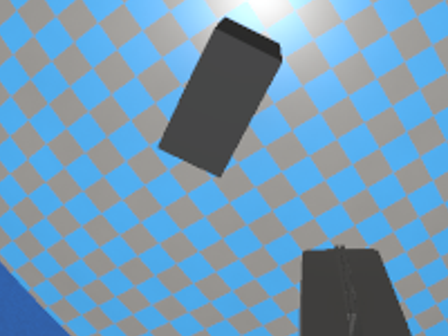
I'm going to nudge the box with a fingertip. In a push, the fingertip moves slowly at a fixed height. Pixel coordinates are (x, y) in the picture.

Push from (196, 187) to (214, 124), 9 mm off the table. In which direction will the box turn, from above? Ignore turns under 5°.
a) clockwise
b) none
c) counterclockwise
b
